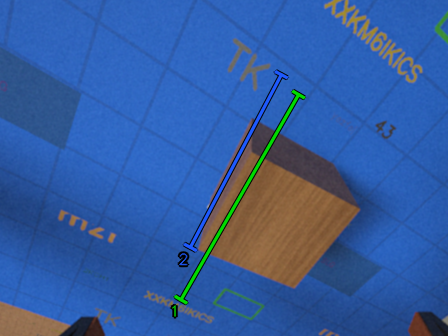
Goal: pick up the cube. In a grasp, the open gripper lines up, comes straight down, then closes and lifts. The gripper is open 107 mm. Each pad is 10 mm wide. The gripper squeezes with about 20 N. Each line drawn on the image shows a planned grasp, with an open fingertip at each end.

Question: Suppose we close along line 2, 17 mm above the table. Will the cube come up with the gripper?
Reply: Yes.
